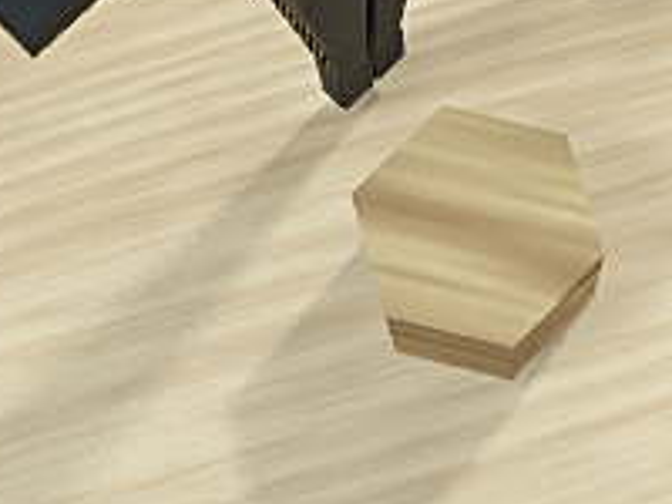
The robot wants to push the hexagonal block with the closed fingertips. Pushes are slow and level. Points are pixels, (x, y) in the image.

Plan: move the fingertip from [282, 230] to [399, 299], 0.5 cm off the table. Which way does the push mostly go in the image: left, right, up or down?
right

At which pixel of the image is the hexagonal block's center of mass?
[477, 247]

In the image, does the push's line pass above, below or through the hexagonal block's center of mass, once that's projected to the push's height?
Below it

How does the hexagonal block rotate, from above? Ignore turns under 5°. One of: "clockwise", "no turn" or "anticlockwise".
anticlockwise
